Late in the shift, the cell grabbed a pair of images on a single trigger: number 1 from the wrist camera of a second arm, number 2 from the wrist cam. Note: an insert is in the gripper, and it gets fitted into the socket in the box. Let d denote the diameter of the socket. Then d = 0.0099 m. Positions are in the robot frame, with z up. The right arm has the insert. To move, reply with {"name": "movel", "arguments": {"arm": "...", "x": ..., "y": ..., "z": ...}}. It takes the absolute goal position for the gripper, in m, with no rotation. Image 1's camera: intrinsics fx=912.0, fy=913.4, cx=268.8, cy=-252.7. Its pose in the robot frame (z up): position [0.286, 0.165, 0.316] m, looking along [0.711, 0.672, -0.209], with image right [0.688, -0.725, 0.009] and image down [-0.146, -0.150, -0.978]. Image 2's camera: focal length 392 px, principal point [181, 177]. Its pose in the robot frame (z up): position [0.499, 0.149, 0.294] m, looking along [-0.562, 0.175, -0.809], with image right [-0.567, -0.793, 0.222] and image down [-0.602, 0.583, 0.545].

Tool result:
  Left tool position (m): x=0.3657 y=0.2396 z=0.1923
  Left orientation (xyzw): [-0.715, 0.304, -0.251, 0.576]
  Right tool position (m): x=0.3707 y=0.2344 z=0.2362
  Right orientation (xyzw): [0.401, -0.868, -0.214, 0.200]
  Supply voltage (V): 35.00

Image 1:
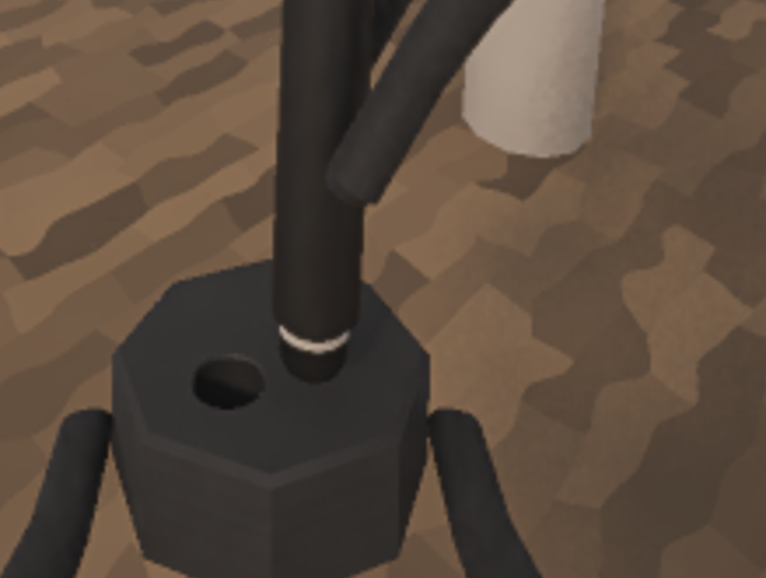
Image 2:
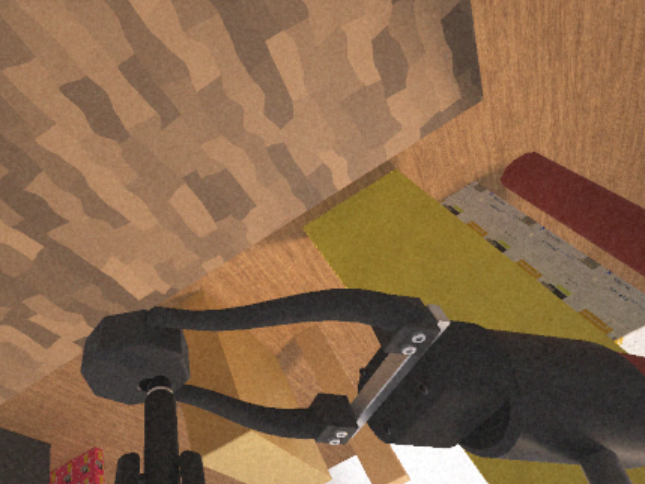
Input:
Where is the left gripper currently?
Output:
x=0.3657 y=0.2396 z=0.1923
